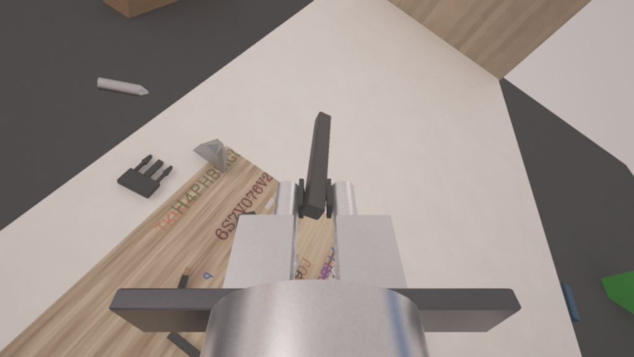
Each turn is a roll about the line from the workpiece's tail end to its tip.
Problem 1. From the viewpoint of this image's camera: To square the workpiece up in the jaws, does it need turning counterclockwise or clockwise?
Counterclockwise
